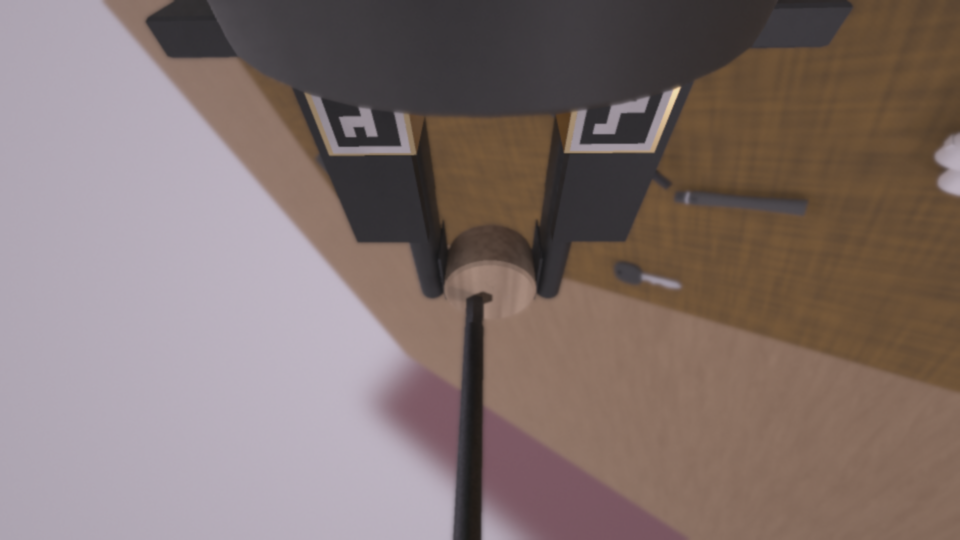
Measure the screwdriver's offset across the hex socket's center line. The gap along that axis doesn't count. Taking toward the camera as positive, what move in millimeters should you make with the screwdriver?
0.8 mm

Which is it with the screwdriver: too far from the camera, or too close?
Too far from the camera, 0.8 mm.

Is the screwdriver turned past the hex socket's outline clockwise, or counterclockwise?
counterclockwise

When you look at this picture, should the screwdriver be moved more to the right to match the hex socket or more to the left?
right
